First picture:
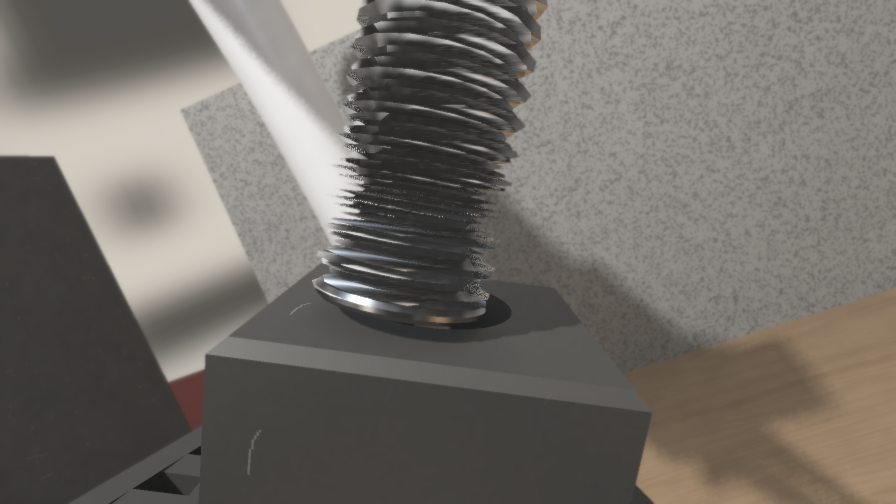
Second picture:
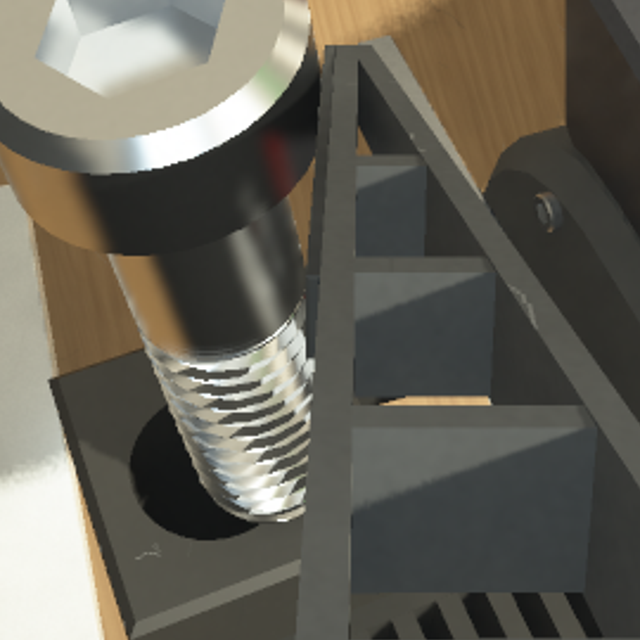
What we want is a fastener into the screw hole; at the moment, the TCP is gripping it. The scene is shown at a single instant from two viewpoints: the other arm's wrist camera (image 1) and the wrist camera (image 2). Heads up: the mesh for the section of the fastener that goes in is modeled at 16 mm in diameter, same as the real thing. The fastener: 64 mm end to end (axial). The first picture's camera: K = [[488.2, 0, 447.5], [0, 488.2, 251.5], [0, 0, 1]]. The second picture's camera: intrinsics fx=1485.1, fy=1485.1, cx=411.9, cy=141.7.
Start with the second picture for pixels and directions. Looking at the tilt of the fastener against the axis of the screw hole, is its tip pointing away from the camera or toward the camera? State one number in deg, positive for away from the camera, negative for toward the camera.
-1

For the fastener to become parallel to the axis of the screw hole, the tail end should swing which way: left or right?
right

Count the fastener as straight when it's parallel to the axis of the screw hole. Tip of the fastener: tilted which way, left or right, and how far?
7° to the right

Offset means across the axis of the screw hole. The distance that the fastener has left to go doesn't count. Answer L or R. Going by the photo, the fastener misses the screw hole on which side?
R

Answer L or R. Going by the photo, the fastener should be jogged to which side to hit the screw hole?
L
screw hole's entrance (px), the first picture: (427, 298)
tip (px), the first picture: (400, 303)
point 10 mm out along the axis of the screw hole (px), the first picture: (440, 201)
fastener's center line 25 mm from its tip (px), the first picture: (450, 21)
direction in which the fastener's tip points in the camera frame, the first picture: [-0.18, 0.98, 0.08]
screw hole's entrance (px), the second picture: (213, 462)
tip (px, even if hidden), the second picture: (274, 456)
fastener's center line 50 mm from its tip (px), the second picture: (174, 150)
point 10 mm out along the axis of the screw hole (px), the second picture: (206, 414)
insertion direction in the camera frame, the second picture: [-0.03, 0.64, 0.77]
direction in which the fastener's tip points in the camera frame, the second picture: [0.09, 0.64, 0.76]
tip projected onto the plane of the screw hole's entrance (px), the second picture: (275, 461)
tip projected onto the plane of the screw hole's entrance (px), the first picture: (399, 313)

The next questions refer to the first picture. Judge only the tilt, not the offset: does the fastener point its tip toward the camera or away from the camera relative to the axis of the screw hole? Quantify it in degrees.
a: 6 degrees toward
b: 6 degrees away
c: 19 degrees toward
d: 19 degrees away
a

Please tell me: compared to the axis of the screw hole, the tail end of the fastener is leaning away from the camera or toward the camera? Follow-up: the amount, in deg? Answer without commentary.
away, 6 degrees
